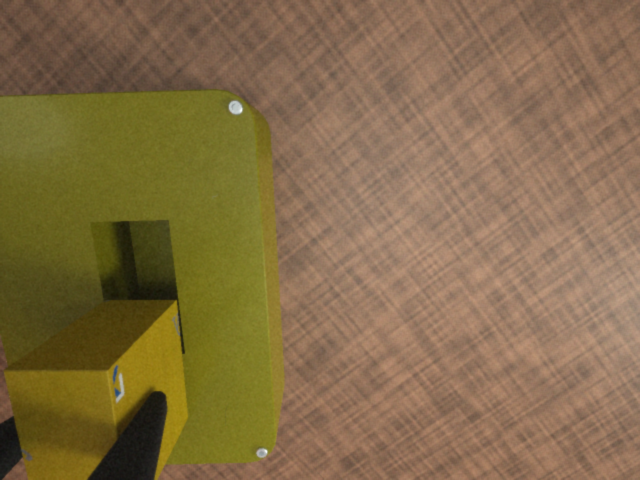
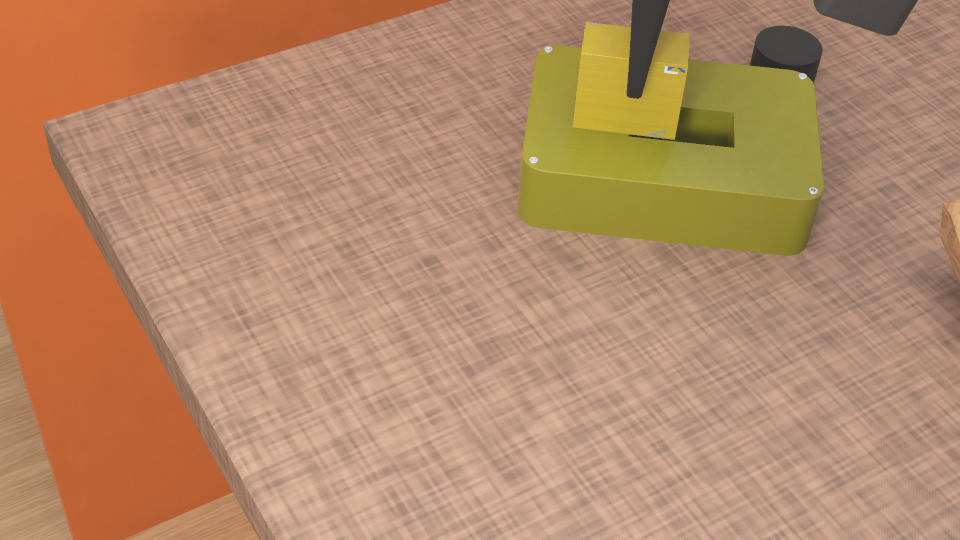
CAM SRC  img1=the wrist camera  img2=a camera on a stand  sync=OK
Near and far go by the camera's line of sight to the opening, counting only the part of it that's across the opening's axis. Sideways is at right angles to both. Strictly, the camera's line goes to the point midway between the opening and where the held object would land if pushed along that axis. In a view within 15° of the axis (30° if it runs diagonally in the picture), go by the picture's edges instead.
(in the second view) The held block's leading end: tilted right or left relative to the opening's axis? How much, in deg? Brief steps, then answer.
Leading end at (625, 117)
10 mm back along its center line: (627, 100)
If it were straight, that would be at (627, 100)
The difference has a component of 0.2 px left
At about 2.26 px/mm, that's 0.2 / 2.26 = 0.1 mm
Its rear end leans asin(0.1 / 10) = 1° that way, so its leading end points right
Final answer: 1° right
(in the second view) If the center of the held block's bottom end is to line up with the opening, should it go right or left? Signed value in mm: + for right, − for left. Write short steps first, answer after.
Leading end at (625, 117), opening at (681, 124)
Gap along the axis ≈ 0.3 mm
Pushed straight in, it lands at (625, 118)
Its miss has a component of 57.0 px left
Scale that way ≈ 2.24 px/mm
Offset = 57.0 / 2.24 = 25.4 mm
Final answer: 25.4
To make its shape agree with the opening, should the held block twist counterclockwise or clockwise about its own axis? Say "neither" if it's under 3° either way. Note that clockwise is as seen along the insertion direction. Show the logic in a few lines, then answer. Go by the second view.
Across its leading end, its midline runs from (575, 111) to (675, 123)
Matched to the opening, that would run from (574, 112) to (675, 122)
So it's rolled about 2° clockwise
Final answer: neither
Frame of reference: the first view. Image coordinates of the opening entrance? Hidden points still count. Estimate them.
(139, 290)
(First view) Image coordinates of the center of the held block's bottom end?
(149, 360)
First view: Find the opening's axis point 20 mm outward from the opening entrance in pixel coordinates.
(104, 316)
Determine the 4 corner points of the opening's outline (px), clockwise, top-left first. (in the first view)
(90, 222), (168, 219), (185, 354), (113, 355)
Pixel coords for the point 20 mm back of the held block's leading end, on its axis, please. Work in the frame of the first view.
(117, 398)
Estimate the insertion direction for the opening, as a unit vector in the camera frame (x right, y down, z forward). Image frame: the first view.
[0.00, -0.22, 0.97]
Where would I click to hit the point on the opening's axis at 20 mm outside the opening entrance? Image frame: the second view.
(688, 89)
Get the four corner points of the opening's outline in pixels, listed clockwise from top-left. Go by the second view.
(630, 101), (733, 112), (734, 147), (628, 136)
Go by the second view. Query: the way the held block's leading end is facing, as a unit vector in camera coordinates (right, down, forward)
[-0.04, 0.70, 0.71]
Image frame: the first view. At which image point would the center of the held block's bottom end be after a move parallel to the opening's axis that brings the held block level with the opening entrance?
(149, 360)
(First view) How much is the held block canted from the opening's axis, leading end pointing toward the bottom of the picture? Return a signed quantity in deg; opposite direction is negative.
0
